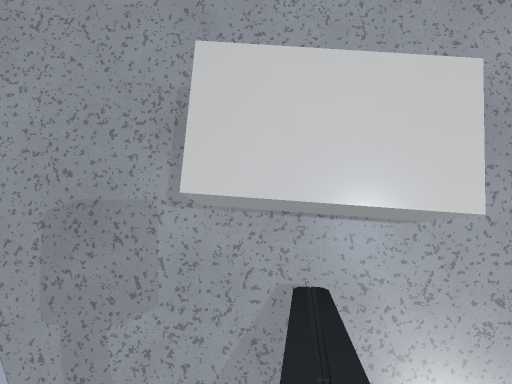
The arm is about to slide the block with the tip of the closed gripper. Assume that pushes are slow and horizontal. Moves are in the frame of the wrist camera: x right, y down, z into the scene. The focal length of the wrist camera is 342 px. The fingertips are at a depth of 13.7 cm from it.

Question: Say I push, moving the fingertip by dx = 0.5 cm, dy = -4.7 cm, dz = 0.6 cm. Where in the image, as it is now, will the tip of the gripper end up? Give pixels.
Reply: (318, 173)

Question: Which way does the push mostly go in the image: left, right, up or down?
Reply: up

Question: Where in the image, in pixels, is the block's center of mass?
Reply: (322, 141)

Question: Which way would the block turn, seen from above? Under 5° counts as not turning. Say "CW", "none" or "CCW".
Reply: none
